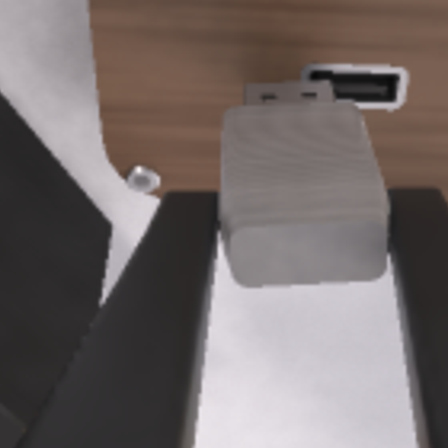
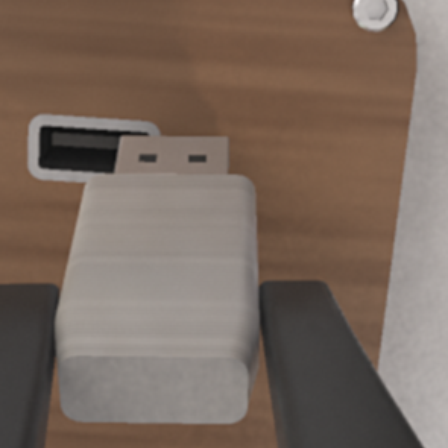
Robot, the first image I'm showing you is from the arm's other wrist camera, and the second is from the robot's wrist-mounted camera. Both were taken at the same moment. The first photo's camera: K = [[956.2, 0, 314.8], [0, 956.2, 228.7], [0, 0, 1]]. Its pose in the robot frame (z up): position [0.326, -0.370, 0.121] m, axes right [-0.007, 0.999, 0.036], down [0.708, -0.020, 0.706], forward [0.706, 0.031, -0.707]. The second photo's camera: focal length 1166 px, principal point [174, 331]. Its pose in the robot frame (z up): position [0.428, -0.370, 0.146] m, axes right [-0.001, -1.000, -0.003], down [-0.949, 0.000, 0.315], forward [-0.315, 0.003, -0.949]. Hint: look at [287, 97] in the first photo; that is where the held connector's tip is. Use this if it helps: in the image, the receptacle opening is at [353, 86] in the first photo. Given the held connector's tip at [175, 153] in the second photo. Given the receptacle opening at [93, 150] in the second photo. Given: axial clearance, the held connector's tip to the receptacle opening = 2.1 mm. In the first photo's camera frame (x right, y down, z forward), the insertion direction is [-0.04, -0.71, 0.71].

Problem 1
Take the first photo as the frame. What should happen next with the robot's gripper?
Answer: Swing the held connector's back end 3° to the left and 16° further from the camera, pivoting on its tip. Twist it 4° clockwise, as seen from its back end. Shift the held connector 9.2 mm to the right and 0.6 mm further from the camera. Then guide it straight in.
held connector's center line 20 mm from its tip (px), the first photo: [295, 157]
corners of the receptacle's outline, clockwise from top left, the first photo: [309, 70], [400, 73], [395, 102], [307, 99]
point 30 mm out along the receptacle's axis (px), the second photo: [70, 207]
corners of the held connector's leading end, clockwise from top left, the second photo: [120, 135], [229, 135], [228, 172], [122, 171]
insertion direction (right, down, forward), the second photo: [0.00, -0.31, 0.95]
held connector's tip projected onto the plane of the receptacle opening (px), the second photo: [175, 150]
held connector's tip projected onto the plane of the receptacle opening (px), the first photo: [287, 87]
